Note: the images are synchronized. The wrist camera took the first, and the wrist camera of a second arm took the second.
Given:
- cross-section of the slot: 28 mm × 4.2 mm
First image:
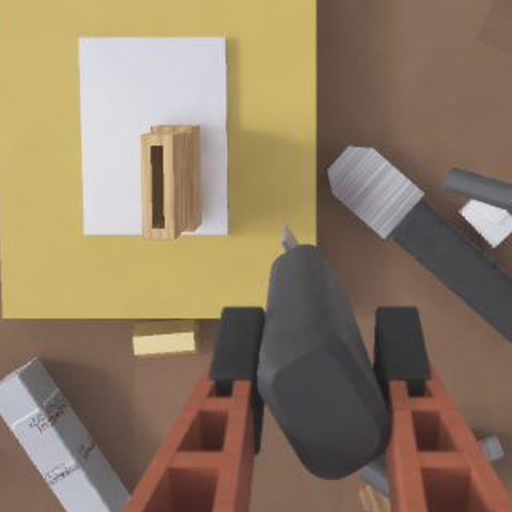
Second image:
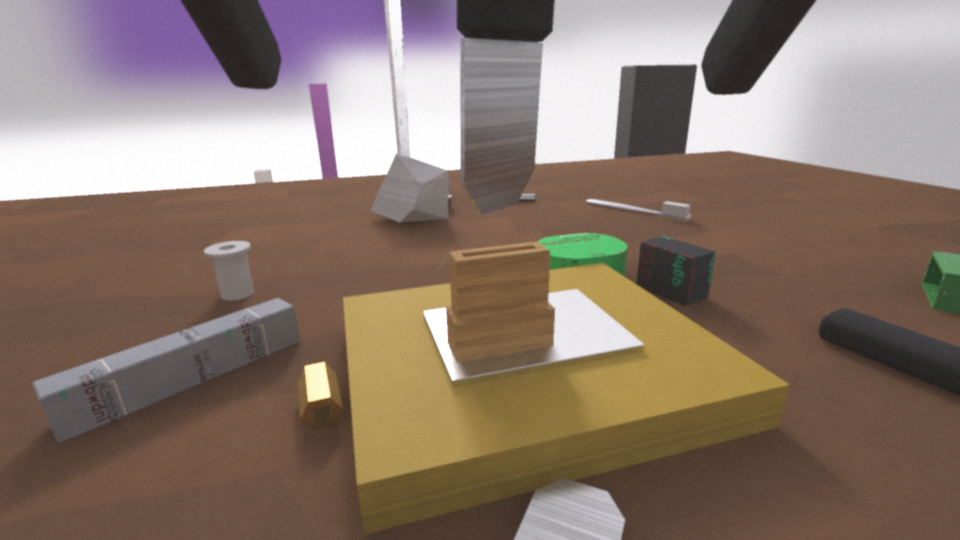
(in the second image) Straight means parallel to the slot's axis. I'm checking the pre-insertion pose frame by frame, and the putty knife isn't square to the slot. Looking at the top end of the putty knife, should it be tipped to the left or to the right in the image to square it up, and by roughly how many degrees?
To the left, about 2°
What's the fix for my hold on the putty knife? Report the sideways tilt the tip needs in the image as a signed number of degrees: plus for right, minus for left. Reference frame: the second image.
2°
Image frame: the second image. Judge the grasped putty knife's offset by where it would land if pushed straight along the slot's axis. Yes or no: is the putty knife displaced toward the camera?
Yes
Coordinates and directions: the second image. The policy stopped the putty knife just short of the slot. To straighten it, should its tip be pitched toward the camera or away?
Its tip should be pitched toward the camera.
